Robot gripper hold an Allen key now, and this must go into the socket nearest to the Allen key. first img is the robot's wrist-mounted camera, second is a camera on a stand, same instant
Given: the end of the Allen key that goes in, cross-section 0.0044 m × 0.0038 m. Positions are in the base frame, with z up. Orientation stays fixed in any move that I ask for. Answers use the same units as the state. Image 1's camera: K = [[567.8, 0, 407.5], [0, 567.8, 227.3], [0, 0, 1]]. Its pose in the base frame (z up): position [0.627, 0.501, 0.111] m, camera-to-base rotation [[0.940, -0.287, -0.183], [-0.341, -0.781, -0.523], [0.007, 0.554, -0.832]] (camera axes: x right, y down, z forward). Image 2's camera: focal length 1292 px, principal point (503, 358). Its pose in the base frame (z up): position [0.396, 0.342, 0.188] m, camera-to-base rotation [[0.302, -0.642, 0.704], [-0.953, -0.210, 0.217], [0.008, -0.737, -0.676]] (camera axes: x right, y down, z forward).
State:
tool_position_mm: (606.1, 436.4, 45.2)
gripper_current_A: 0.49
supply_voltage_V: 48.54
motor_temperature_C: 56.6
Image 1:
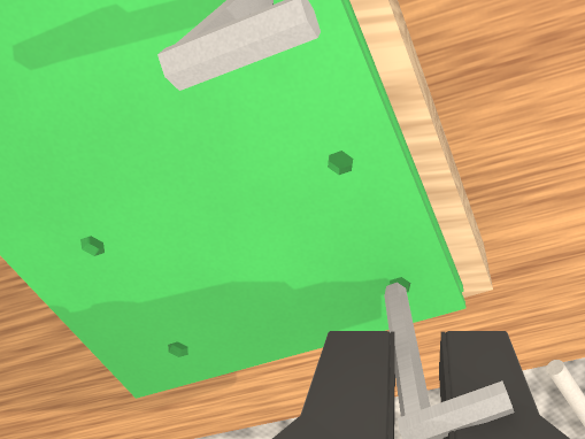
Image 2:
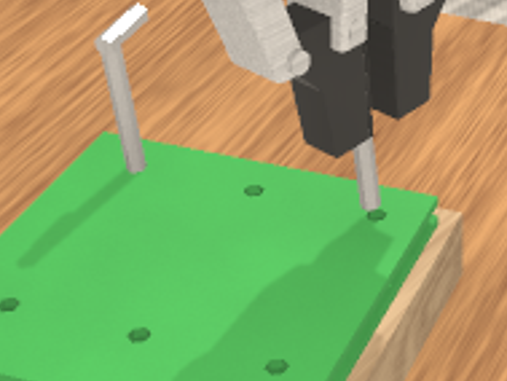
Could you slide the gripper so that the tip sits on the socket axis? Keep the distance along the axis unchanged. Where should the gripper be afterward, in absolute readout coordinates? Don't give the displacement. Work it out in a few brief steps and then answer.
Now at (606.1, 436.4, 45.2)
Move by (0.6, -0.9, 0.0)
x: 606.1 + 0.6 = 606.7
y: 436.4 - 0.9 = 435.5
z: 45.2 + 0.0 = 45.2
Final answer: (606.7, 435.5, 45.2)
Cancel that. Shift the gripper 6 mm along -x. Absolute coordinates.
(600.1, 436.4, 45.2)
